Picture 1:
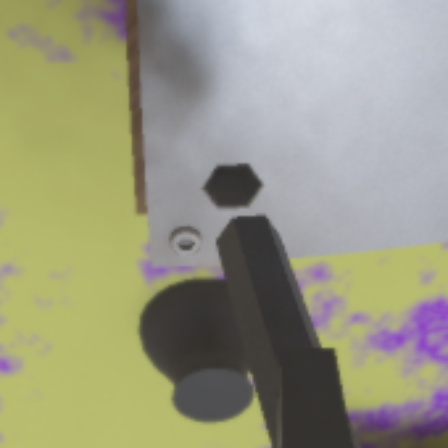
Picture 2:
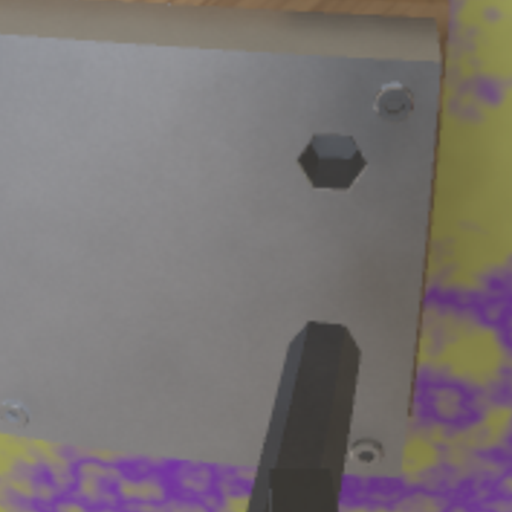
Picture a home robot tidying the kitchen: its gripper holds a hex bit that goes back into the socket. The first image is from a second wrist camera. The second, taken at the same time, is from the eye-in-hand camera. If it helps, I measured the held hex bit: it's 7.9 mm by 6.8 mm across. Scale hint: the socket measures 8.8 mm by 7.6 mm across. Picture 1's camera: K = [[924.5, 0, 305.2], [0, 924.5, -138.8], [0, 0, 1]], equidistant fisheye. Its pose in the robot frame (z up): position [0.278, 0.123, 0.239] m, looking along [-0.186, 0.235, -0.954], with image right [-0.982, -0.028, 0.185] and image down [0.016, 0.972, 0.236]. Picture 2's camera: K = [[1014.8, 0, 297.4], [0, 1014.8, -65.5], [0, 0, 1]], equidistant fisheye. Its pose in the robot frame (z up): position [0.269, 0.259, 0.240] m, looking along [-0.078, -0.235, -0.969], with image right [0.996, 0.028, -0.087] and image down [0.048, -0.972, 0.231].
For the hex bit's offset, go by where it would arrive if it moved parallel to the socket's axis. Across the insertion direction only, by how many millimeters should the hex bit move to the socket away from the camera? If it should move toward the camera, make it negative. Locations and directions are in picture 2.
-10 mm
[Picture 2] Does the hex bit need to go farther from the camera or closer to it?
Closer to the camera, by 10 mm.
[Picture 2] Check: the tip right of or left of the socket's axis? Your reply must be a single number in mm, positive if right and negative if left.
2
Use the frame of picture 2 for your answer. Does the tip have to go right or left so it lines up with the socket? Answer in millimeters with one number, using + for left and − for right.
2
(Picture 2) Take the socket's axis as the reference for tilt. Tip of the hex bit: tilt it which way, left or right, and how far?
3° to the left
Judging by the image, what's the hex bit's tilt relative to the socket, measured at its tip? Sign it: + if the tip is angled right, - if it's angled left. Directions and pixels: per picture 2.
3°
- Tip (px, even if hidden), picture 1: [247, 236]
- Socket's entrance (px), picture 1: [232, 187]
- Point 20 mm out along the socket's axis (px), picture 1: [251, 269]
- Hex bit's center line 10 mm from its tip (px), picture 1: [263, 288]
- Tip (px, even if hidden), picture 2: [325, 345]
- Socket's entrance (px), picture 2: [331, 163]
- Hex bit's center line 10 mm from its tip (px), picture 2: [314, 402]
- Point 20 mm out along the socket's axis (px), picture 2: [321, 243]
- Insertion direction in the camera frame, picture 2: [0.09, -0.23, 0.97]
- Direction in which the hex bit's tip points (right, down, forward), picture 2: [0.14, -0.23, 0.96]
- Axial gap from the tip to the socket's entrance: 26 mm
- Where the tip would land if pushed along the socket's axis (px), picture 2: [337, 230]
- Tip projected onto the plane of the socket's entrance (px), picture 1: [224, 131]
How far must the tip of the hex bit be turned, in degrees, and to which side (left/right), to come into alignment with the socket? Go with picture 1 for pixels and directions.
3 degrees, right
